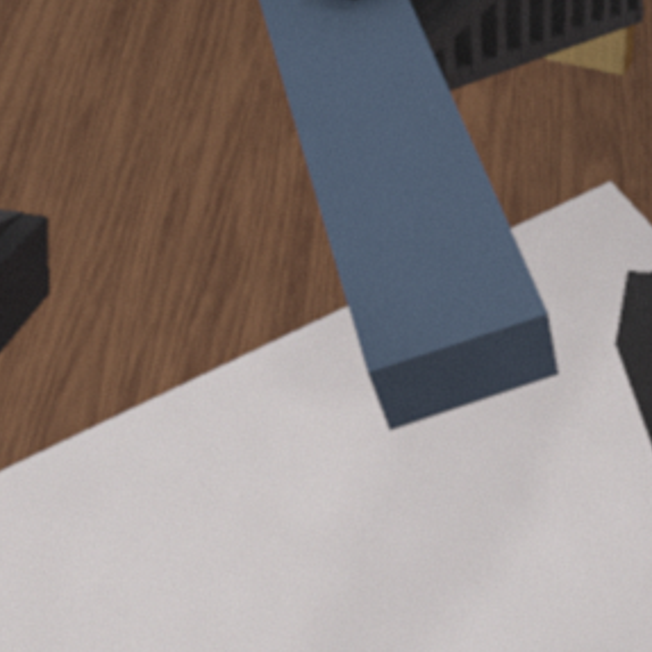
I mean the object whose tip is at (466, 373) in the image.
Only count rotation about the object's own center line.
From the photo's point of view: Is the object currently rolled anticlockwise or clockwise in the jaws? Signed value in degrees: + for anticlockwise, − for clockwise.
7.9
